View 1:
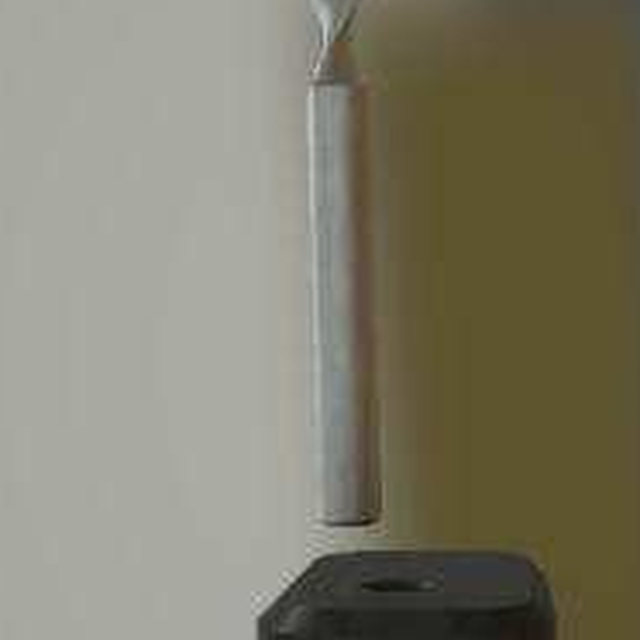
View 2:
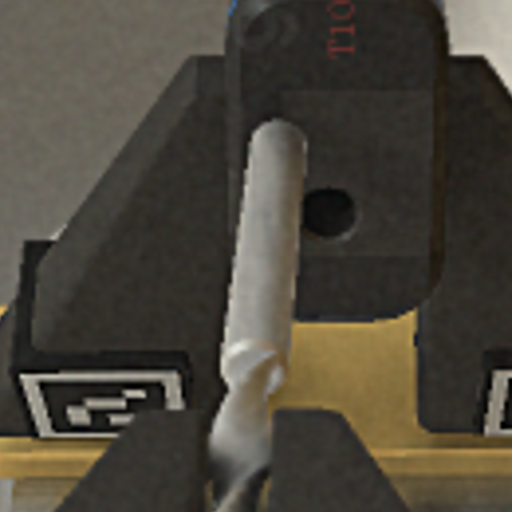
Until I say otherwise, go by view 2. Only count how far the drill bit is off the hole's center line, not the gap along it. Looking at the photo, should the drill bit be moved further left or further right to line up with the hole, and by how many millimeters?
Further right, 3.8 mm
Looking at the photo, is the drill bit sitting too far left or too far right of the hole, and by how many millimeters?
Too far left, 3.8 mm
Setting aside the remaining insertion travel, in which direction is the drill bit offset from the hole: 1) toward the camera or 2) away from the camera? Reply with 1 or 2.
1
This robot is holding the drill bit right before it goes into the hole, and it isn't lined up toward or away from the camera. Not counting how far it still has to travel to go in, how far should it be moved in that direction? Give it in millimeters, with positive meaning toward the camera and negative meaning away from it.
-7.6 mm
